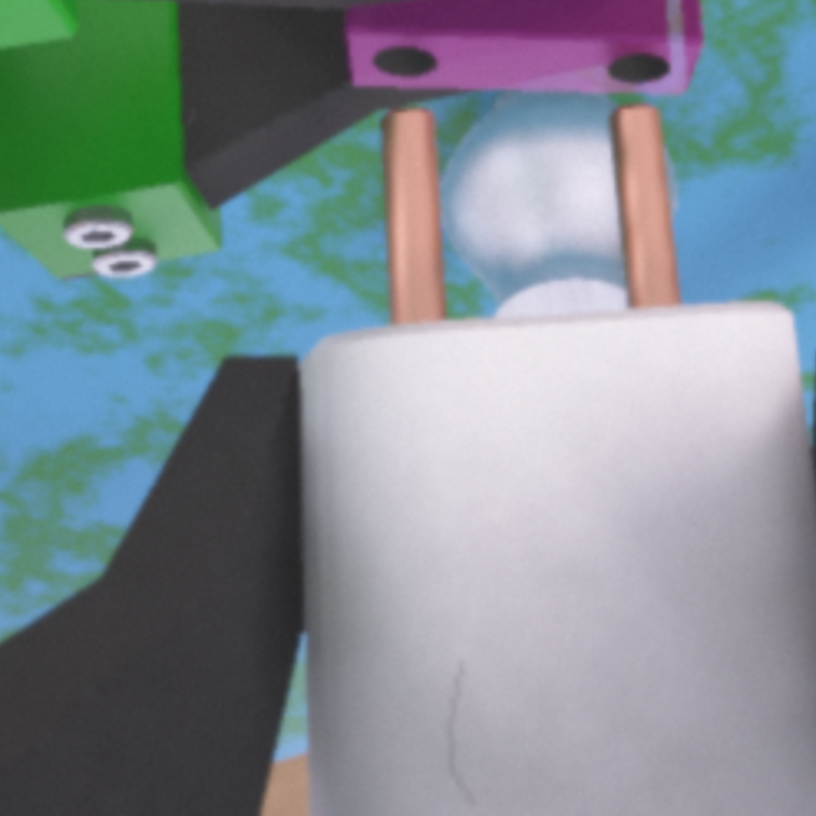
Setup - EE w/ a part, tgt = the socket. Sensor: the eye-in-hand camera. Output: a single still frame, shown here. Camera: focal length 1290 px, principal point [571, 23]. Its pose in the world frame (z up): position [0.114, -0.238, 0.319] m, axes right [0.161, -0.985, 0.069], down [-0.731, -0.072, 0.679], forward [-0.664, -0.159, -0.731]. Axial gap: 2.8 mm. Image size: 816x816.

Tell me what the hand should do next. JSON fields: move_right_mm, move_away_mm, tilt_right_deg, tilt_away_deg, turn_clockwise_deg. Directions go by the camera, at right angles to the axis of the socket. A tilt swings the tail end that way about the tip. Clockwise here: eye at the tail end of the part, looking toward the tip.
{"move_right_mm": 0.0, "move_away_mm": -2.6, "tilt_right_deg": -4, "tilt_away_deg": -12, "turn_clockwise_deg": -10}
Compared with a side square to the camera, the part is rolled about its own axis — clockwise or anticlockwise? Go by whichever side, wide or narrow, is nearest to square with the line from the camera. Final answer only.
Clockwise
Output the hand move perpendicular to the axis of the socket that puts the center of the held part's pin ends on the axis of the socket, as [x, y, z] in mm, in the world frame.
[2.5, 0.4, 0.7]
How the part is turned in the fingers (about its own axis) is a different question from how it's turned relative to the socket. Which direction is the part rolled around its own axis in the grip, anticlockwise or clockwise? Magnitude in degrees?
Clockwise, 16°
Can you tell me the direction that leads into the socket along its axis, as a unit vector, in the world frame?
[0.29, 0.00, -0.96]
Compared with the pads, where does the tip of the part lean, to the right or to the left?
Left
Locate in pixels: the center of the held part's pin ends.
[523, 110]
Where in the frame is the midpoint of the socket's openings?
[523, 65]
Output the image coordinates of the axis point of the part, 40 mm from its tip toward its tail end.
[566, 647]
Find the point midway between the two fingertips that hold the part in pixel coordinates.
[559, 463]
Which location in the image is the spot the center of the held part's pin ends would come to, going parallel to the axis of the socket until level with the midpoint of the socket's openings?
[523, 80]
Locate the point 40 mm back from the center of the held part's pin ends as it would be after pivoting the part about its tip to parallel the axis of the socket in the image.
[523, 653]
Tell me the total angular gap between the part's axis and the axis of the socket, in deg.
13°
